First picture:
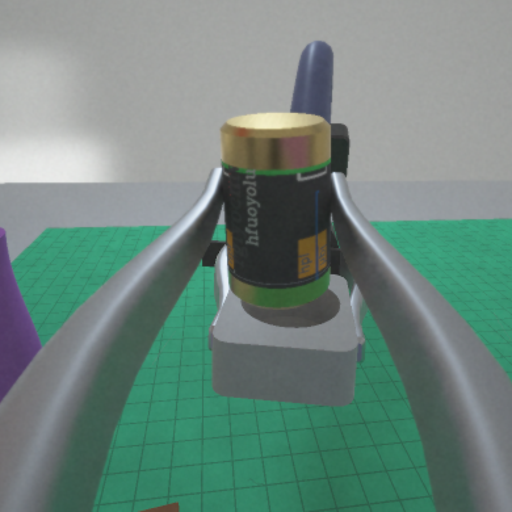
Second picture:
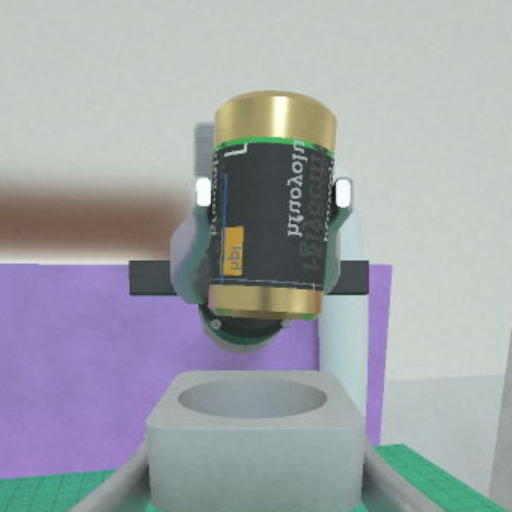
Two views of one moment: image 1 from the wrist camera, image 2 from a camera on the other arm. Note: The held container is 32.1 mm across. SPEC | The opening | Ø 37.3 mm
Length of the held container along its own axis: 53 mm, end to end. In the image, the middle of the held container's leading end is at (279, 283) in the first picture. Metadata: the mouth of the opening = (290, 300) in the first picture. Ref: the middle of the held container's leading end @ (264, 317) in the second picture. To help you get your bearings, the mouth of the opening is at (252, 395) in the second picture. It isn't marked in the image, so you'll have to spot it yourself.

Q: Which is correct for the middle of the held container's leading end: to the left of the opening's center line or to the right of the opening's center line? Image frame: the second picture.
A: Right
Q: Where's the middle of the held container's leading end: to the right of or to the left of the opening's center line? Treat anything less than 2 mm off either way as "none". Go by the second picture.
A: Right
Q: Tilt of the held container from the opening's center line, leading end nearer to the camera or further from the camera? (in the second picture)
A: Nearer
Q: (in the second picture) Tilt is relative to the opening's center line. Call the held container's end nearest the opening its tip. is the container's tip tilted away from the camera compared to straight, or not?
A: no
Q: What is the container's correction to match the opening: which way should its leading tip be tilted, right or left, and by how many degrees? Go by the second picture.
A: Right, 3 degrees
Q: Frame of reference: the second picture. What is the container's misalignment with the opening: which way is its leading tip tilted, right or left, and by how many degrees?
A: Left, 3 degrees
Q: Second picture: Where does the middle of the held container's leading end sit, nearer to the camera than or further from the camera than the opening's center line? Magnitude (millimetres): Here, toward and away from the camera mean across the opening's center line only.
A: 22.2 mm further
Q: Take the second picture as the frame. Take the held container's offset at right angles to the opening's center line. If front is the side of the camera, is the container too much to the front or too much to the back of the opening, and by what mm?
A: Too much to the back, 22.2 mm.
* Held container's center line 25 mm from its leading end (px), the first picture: (277, 210)
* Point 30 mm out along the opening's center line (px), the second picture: (252, 271)
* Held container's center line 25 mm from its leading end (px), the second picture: (269, 224)
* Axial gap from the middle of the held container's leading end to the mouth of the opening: 17.1 mm
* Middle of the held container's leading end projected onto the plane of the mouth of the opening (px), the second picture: (264, 375)
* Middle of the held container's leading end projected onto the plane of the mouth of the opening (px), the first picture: (277, 332)
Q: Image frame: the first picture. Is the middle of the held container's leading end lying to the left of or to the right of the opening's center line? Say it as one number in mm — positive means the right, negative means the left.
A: -4.0
